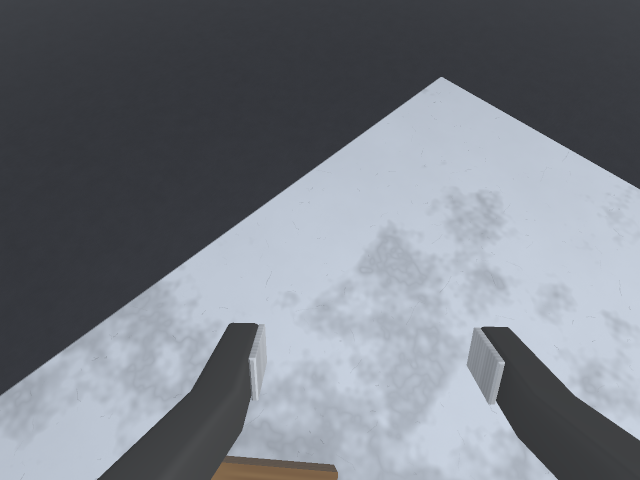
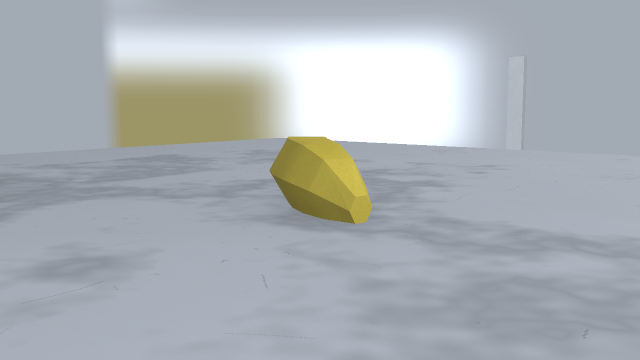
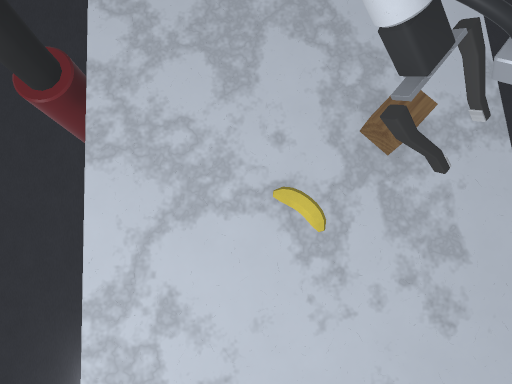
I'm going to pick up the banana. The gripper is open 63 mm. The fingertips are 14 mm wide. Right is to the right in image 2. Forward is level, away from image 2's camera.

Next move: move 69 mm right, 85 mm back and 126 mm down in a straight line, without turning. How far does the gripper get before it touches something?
All the way
